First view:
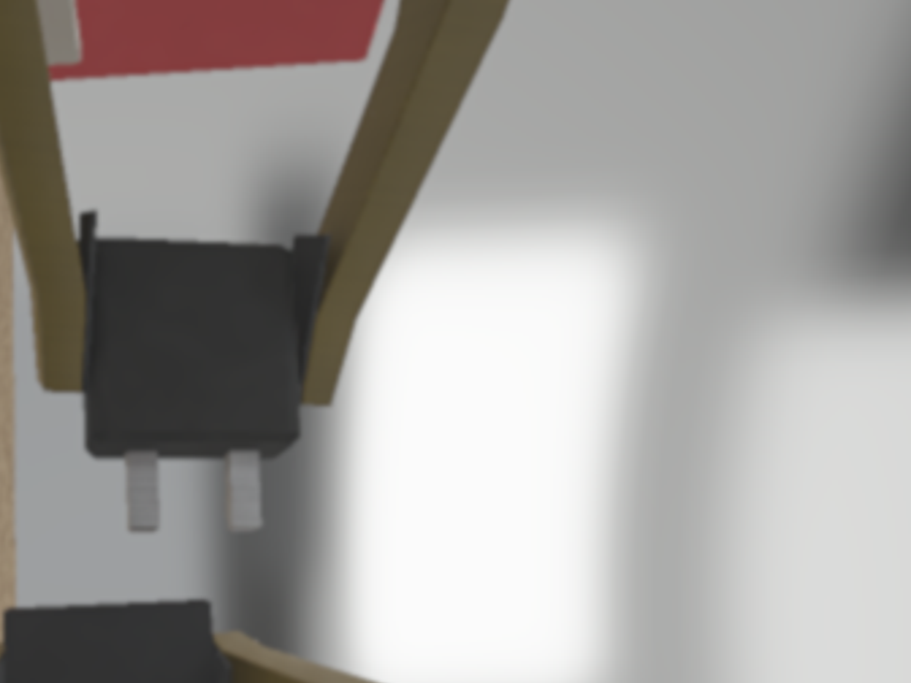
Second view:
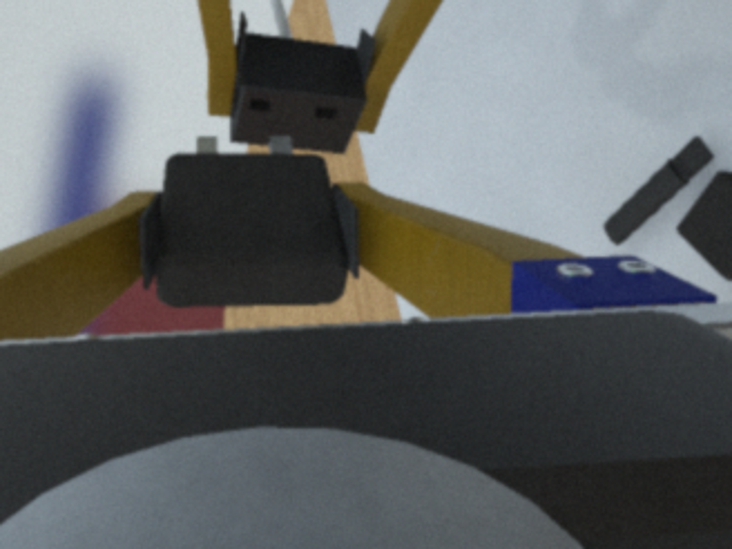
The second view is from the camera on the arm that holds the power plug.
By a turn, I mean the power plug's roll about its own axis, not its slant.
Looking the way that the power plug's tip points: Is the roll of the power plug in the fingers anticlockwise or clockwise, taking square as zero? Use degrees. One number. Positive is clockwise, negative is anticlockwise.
3.9
